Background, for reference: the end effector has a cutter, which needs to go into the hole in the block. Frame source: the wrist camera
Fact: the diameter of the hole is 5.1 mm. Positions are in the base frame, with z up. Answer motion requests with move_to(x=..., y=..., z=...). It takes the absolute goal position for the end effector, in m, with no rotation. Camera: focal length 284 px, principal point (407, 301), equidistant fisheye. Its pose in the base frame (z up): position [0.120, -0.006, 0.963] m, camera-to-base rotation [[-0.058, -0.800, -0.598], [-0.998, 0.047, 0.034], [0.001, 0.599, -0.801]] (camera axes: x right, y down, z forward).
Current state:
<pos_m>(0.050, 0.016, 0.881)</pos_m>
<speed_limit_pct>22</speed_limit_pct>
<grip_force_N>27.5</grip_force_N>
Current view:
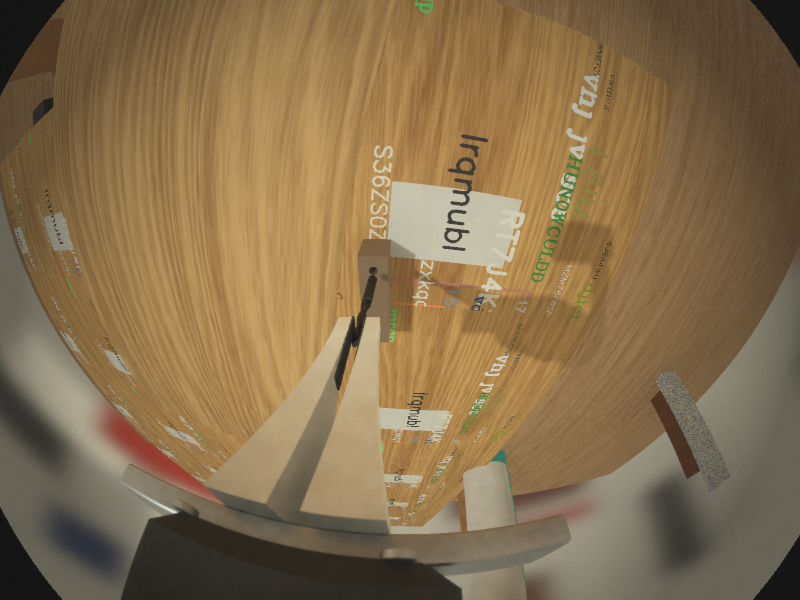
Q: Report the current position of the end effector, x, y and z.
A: (0.050, 0.016, 0.881)
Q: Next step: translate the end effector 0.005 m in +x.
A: move_to(x=0.055, y=0.016, z=0.881)
